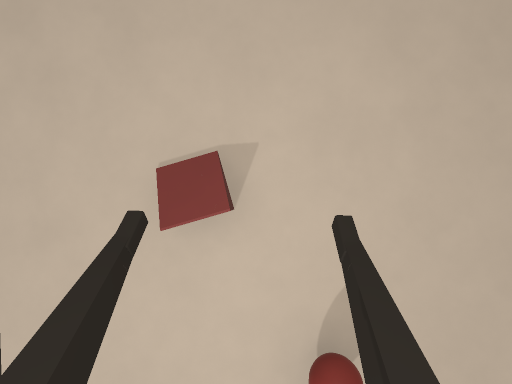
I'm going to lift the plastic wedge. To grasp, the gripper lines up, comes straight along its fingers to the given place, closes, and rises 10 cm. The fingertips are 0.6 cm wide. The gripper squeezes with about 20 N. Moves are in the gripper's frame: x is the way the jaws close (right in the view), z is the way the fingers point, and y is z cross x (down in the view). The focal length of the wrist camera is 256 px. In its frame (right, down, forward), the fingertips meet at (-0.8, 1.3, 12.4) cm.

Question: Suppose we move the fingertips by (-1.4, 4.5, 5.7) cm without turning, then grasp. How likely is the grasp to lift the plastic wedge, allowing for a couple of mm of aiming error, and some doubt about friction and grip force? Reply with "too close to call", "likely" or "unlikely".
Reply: unlikely
